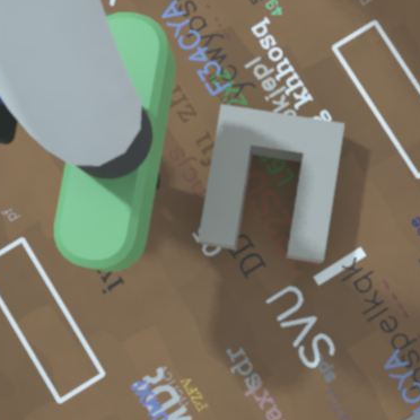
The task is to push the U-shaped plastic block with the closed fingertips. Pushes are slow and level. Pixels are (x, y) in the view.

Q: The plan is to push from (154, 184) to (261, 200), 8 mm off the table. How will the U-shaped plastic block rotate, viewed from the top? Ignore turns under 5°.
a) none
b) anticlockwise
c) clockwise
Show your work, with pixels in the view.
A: In the view, it goes mostly right.
The center of mass is at (273, 177).
The push's line passes below the center of mass.
Pushing right, below the center of mass, turns it counterclockwise.
Answer: b
